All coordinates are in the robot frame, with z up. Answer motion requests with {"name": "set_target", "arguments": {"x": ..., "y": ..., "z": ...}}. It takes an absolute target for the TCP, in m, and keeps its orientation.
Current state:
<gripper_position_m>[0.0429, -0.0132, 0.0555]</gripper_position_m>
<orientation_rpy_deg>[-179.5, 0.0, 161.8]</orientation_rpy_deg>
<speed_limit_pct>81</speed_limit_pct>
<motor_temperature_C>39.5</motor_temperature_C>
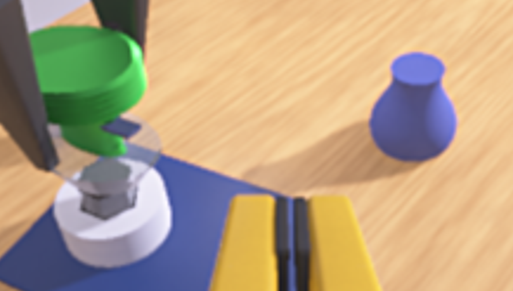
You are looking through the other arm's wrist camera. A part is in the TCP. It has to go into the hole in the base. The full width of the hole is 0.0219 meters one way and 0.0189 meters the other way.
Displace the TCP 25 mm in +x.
{"name": "set_target", "arguments": {"x": 0.0679, "y": -0.0132, "z": 0.0555}}

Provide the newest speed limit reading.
81%
